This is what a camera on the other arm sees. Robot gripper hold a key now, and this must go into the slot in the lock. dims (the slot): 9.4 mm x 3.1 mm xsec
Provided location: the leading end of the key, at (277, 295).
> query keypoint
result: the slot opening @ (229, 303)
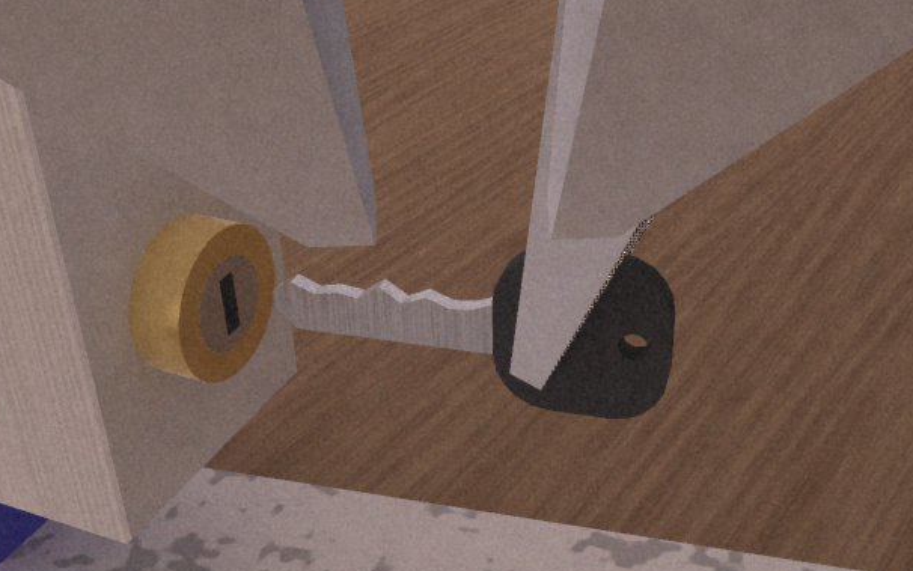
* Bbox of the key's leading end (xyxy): [272, 282, 282, 307]
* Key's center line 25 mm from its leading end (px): (445, 316)
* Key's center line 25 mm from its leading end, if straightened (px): (436, 331)
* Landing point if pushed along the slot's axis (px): (227, 283)
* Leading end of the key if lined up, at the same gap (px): (279, 315)
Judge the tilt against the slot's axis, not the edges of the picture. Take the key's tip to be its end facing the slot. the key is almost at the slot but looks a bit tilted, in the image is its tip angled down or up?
its tip is angled down.
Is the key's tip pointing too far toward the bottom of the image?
Yes
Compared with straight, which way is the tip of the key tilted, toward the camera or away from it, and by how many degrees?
Toward the camera, 6°
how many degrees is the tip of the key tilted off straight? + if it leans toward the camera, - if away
+6°
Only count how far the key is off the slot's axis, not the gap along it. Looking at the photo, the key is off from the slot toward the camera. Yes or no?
Yes
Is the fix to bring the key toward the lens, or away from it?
Away from the lens, 1.9 mm.
